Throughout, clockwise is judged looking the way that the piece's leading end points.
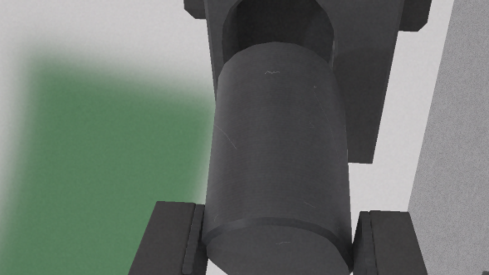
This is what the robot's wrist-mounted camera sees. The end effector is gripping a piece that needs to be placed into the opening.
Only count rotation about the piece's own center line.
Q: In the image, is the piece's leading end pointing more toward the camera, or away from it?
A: Away

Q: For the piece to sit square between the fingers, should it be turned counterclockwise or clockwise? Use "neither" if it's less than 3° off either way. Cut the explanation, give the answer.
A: Clockwise

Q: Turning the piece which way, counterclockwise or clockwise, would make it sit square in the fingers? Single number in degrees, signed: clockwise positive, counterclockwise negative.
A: 21
